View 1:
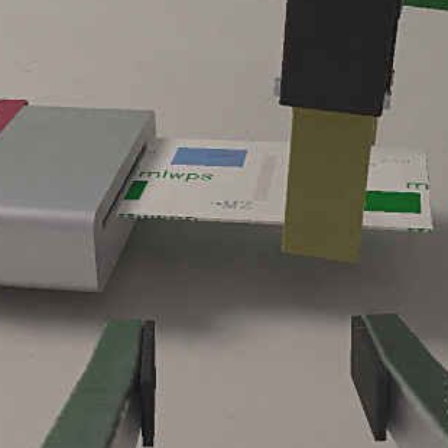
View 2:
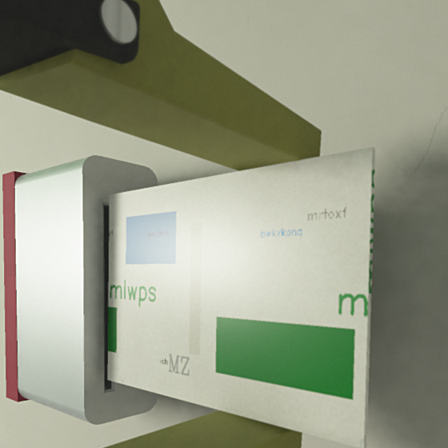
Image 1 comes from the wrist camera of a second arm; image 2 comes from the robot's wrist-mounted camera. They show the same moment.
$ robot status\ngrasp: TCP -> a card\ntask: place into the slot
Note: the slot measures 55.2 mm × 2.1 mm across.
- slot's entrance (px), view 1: [127, 181]
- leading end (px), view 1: [137, 173]
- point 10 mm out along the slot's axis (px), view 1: [159, 183]
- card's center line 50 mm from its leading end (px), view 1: [303, 180]
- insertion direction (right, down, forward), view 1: [-0.98, -0.04, 0.18]
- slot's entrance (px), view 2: [108, 298]
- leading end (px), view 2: [109, 288]
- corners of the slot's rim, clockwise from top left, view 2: [105, 205], [111, 206], [112, 388], [106, 389]
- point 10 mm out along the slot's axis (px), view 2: [128, 299]
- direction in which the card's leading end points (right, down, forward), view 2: [-0.79, -0.04, 0.61]
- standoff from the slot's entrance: 2.4 mm
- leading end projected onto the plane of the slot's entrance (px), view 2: [105, 287]
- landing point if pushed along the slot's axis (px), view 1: [129, 173]

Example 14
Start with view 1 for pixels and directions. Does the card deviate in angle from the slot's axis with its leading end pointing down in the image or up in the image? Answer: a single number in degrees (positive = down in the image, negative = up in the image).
0

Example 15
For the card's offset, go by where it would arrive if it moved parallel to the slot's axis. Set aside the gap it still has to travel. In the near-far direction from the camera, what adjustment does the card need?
Move it nearer the camera.

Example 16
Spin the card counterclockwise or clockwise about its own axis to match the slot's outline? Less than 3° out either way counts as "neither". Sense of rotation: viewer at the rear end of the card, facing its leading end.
neither
